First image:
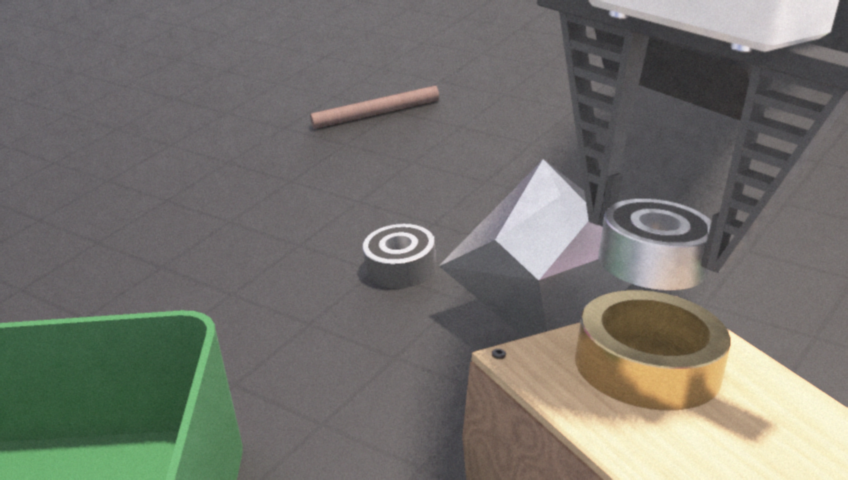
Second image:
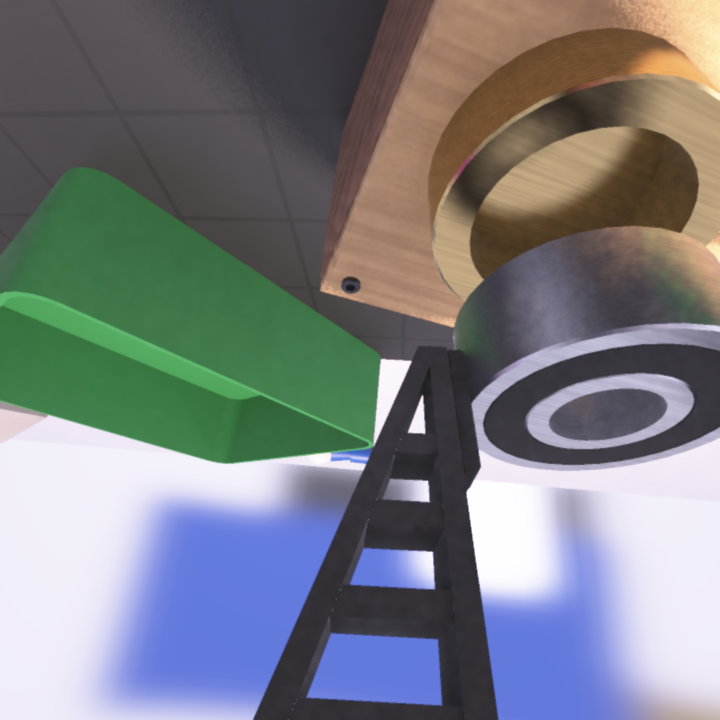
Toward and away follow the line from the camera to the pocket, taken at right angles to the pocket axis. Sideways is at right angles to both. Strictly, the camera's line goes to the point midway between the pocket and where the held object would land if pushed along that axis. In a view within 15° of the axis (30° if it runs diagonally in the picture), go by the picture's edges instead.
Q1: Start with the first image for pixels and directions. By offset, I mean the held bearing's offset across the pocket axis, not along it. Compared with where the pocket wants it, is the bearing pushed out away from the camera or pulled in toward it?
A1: Pushed out
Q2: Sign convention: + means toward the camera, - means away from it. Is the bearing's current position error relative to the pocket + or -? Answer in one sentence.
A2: The error is -.
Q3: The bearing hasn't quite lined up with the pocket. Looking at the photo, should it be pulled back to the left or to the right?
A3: It should be pulled back to the right.
